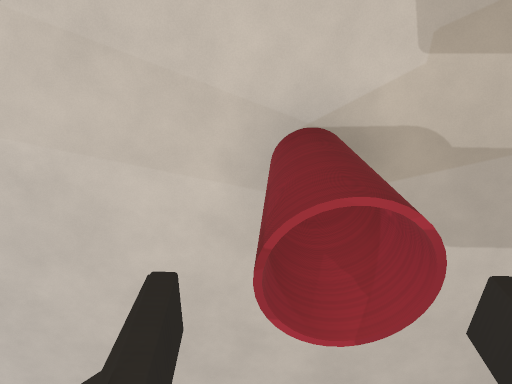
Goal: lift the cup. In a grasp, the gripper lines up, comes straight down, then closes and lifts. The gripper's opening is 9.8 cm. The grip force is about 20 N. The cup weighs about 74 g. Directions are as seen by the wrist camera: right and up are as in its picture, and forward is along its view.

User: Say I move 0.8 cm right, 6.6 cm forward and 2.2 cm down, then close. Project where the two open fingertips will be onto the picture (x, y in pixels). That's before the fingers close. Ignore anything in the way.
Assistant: (223, 306) and (413, 308)

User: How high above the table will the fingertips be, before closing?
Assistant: 8.3 cm

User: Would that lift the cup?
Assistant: No
